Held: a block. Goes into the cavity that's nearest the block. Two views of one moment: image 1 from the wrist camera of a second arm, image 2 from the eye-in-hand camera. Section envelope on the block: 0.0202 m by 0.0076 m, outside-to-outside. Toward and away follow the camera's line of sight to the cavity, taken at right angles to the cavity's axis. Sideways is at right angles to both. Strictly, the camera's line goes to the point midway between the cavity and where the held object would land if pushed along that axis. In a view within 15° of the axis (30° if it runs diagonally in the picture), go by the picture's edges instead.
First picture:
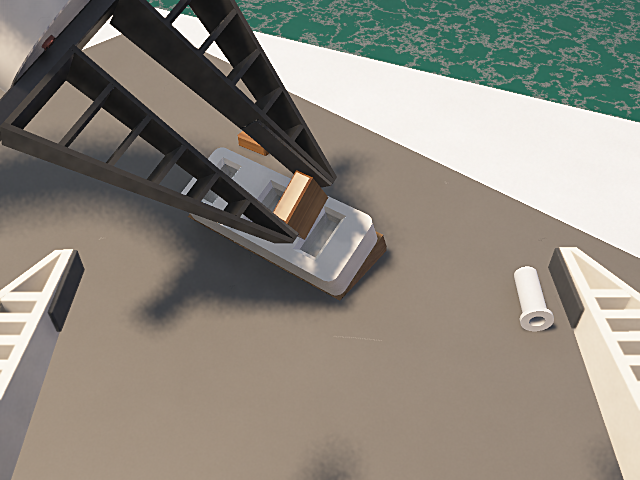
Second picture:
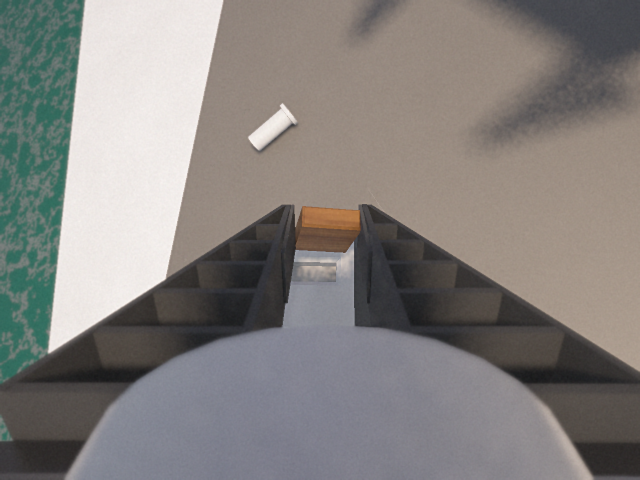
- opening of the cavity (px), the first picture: [319, 232]
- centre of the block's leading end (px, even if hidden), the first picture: [309, 215]
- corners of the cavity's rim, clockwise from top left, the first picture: [324, 210], [340, 217], [314, 255], [298, 247]
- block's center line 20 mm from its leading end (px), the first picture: [294, 200]
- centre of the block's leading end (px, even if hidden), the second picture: [319, 243]
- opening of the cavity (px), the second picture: [312, 270]
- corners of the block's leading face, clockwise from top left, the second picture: [296, 234], [342, 237], [343, 251], [295, 248]
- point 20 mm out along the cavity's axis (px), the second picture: [310, 259]
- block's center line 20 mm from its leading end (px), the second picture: [329, 222]
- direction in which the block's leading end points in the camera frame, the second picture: [-0.18, 0.36, 0.92]
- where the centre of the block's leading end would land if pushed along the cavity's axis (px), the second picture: [320, 260]
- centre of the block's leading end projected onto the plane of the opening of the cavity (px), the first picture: [323, 243]
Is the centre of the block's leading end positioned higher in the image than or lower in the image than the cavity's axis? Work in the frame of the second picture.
higher
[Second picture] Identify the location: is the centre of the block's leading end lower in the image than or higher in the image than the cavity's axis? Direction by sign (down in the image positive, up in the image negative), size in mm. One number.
-4.9
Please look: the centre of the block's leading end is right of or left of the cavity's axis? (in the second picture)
right
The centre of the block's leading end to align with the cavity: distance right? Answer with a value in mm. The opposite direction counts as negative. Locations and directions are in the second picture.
-3.8
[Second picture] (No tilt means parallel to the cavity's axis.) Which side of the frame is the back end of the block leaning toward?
Right
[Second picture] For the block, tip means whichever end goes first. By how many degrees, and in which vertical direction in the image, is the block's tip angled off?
4° down
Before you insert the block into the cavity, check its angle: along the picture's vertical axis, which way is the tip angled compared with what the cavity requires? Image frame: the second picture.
Down
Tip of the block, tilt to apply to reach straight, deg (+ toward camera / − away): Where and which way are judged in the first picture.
9°
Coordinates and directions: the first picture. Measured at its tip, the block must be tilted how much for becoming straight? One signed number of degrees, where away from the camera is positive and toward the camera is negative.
-9°
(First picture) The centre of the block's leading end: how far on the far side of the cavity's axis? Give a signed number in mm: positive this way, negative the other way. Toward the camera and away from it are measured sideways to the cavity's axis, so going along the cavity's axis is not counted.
-6.2
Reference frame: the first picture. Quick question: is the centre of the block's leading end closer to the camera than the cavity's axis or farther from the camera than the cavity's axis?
closer
